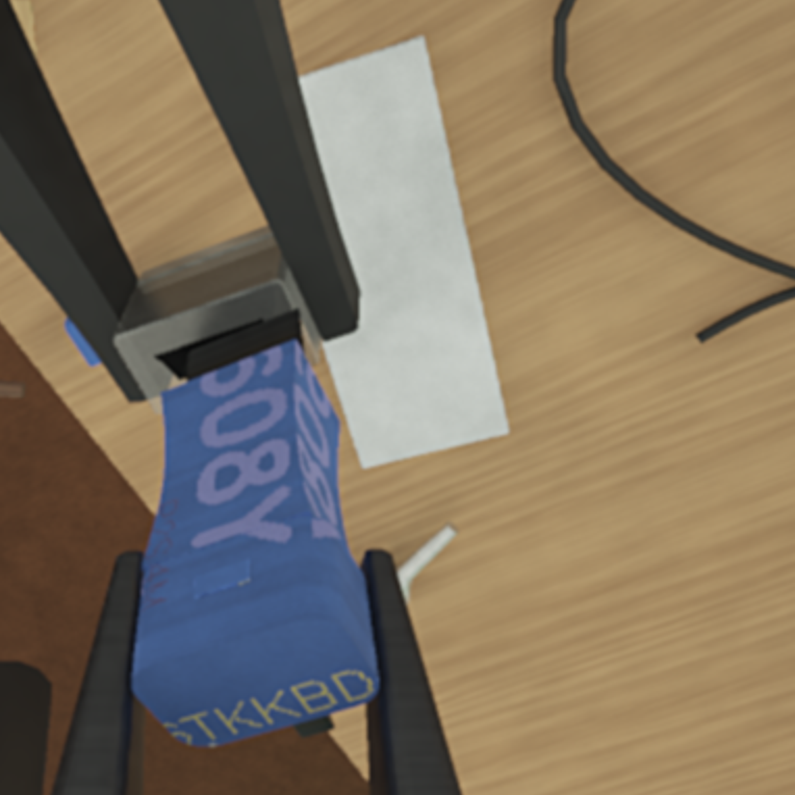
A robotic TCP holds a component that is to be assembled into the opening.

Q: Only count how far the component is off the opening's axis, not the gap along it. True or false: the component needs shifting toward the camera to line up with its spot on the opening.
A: False
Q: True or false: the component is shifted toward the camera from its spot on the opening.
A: True
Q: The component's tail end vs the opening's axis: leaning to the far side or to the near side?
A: far side
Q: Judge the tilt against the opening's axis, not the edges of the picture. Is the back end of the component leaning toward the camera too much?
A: No
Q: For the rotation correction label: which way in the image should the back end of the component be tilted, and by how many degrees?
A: Left, 6.8°
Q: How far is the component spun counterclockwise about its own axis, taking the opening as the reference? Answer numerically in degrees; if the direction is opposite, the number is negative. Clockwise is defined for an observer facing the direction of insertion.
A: 1.3
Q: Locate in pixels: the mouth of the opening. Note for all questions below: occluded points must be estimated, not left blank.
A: (215, 352)
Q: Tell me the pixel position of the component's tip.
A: (250, 342)
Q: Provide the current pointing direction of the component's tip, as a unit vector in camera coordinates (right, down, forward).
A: [-0.01, -0.63, 0.77]
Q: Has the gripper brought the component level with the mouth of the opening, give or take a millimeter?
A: yes
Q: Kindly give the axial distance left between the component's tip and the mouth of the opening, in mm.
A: 1 mm
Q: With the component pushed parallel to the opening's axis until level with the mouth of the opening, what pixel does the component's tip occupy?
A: (251, 339)
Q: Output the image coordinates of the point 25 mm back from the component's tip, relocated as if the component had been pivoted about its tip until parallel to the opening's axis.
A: (231, 439)
